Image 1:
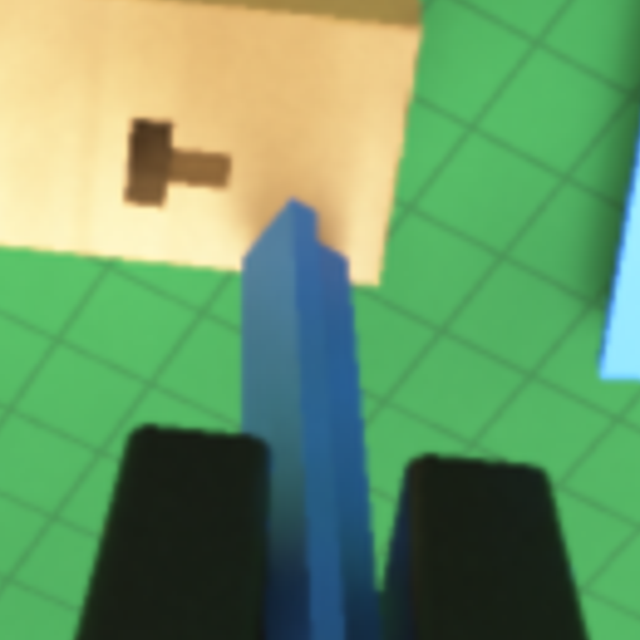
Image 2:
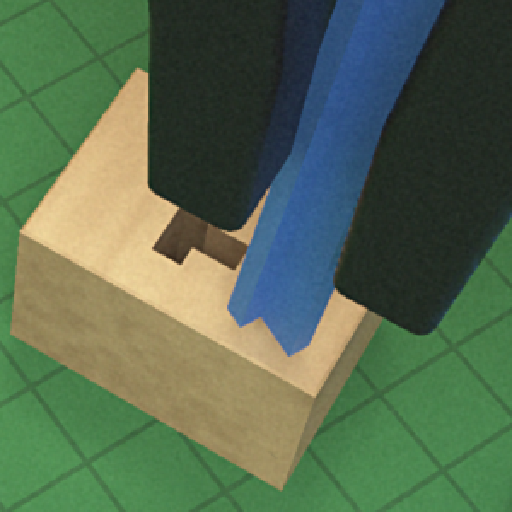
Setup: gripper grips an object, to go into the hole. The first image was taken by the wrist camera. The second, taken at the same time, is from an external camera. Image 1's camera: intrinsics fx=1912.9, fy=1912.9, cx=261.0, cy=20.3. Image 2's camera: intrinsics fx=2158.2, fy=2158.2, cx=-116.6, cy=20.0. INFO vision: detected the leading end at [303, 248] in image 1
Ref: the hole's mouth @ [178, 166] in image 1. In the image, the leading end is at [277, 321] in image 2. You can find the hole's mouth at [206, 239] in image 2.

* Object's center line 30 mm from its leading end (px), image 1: [318, 533]
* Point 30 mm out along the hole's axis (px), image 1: [146, 425]
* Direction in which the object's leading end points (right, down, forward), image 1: [-0.01, -0.51, 0.86]
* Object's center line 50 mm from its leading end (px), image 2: [389, 50]
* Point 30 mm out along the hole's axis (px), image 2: [245, 71]
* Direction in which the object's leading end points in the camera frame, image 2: [-0.02, 0.53, 0.84]
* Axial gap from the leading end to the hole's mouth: 0.2 cm
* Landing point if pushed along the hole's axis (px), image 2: [275, 329]
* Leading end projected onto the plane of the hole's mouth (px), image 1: [303, 236]
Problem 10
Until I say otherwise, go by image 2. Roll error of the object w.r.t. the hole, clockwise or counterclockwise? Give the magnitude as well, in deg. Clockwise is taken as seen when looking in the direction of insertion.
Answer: Clockwise, 27 degrees
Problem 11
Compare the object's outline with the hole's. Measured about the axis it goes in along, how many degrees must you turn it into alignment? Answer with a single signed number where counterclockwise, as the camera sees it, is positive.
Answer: +27 degrees
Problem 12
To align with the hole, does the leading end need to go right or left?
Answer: Left
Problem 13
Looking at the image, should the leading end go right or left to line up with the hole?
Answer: Left
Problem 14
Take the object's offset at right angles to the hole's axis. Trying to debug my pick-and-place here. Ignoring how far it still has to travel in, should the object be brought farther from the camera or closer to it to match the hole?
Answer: Farther
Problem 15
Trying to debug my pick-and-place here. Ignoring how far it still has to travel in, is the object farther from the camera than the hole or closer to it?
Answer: Closer
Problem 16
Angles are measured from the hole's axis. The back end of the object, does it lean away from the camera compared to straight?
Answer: No
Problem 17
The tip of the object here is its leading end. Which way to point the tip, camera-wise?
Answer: Toward the camera.
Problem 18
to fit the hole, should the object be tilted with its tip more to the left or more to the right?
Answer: right
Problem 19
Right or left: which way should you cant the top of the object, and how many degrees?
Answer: Left, 2 degrees
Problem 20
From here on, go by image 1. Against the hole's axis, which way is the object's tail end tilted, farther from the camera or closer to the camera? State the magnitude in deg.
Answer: Farther, 2 degrees
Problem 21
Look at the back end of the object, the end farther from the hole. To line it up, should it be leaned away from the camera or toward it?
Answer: Toward it
